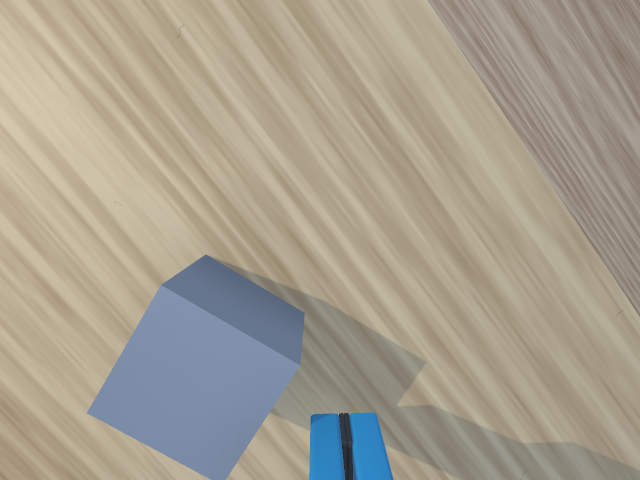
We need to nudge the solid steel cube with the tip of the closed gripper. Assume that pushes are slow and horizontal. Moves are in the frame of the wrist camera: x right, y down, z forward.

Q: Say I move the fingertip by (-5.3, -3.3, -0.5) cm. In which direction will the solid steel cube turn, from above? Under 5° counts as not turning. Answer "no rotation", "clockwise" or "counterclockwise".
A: no rotation

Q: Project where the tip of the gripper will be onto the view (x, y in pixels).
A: (221, 364)

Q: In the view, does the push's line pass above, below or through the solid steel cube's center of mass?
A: Through it
